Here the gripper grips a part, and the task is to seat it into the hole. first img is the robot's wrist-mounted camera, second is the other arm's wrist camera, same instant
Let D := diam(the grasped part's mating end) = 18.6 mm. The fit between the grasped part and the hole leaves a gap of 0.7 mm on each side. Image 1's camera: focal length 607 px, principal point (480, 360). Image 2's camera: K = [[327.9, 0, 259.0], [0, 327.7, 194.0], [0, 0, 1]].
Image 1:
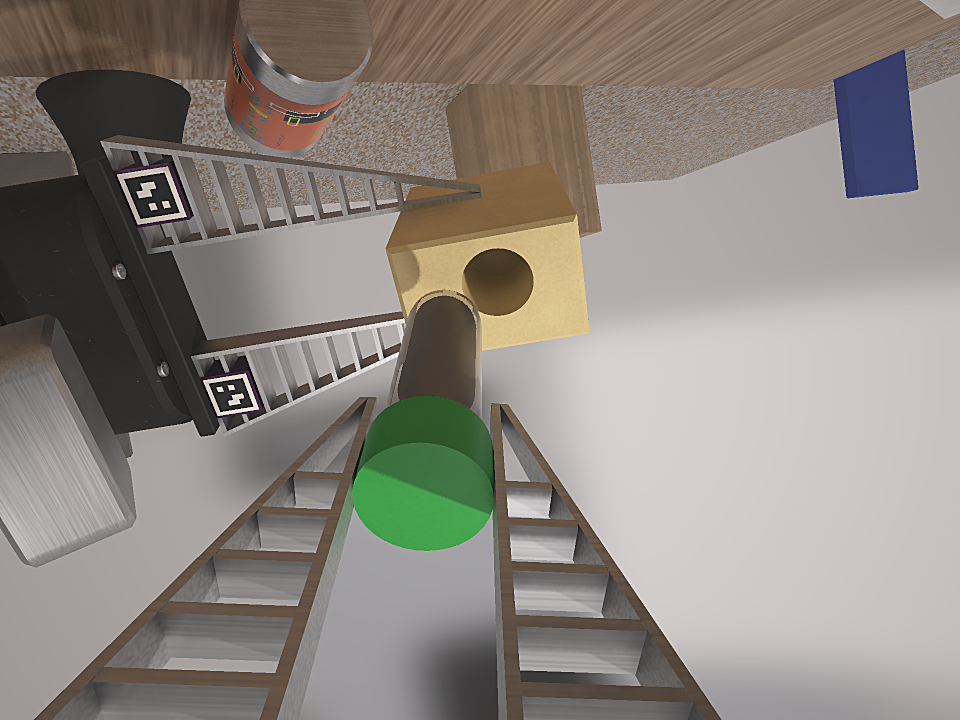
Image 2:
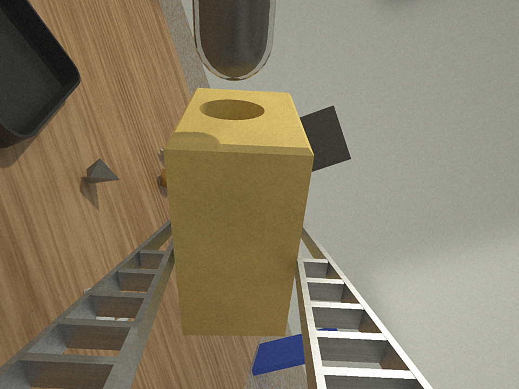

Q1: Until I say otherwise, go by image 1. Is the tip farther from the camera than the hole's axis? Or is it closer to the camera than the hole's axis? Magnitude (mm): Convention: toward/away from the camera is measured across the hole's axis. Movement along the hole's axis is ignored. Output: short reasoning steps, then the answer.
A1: Image 1: tip at (446, 311), hole at (497, 283)
Image 2: tip at (233, 79), hole at (232, 108)
Let g be the gap along the axis, d the offset away from image 1's camera, and s the offset to the right in image 1
s ≈ -13.6 mm
In image 1 it looks 6.4 mm out along the axis: 0.37 g + 0.92 d + 0.1 s = 6.4
In image 2 it looks 7.2 mm out along the axis: 0.95 g - 0.07 d + 0.29 s = 7.2
Solving: g = 12.0 mm, d = 3.6 mm
=> 3.6 mm farther
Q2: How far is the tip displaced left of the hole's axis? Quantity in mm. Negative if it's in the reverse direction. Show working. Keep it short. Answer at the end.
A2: Tip at (446, 311), hole at (497, 283)
Gap along the axis ≈ 12.0 mm
Pushed straight in, it lands at (448, 294)
Its miss has a component of 49.1 px left
Scale that way ≈ 3.61 px/mm
Offset = 49.1 / 3.61 = 13.6 mm
=> 13.6
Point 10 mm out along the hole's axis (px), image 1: (498, 297)
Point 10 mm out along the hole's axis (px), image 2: (232, 74)
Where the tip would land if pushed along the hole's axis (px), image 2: (232, 125)
